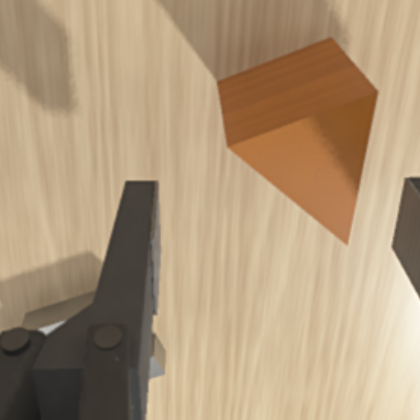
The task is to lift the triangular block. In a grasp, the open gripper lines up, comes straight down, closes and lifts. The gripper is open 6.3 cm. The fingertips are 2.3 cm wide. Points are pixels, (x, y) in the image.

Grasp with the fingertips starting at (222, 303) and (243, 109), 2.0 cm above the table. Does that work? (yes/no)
no
